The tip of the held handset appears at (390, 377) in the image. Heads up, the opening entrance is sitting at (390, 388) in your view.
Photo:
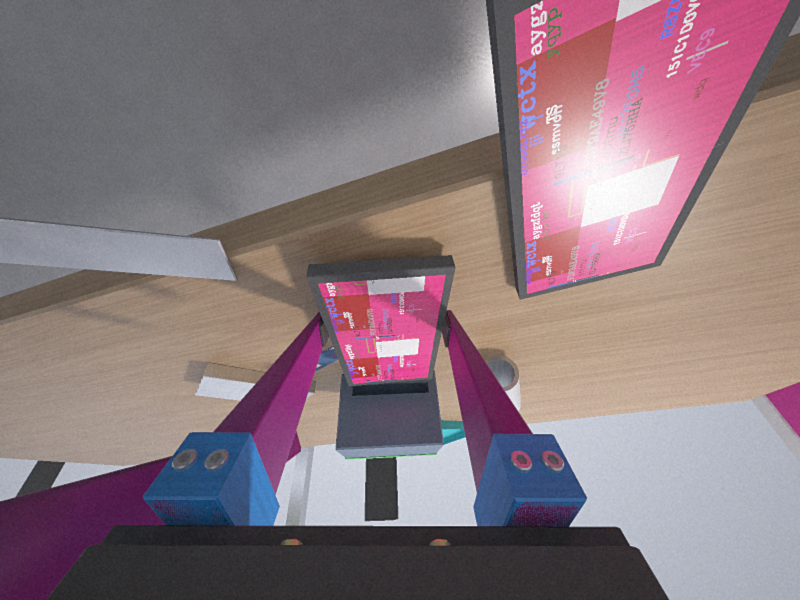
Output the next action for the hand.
Tilt the held handset's rear end 3.3° toward the viewer, pivoting on its tip. Turn it 2.6° clockwise, as seen from its rear end. Then slide it straight in.
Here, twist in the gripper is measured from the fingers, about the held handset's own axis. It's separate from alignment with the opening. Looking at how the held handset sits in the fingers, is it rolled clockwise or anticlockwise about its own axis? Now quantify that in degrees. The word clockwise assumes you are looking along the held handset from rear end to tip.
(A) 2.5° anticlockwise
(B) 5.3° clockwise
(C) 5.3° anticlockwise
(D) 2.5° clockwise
C
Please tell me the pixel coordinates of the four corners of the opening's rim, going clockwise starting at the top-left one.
(352, 385), (427, 382), (428, 392), (352, 395)
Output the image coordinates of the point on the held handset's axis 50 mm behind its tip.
(388, 347)
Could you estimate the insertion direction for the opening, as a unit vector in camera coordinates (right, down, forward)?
[-0.01, 0.58, 0.81]
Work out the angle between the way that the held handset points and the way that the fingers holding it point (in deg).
68.1°
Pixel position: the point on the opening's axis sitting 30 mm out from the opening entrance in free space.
(389, 376)
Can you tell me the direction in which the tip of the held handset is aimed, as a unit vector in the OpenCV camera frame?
[0.00, 0.63, 0.78]
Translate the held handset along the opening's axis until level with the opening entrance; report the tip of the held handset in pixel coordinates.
(391, 388)
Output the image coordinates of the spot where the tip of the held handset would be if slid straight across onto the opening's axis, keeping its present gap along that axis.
(389, 378)
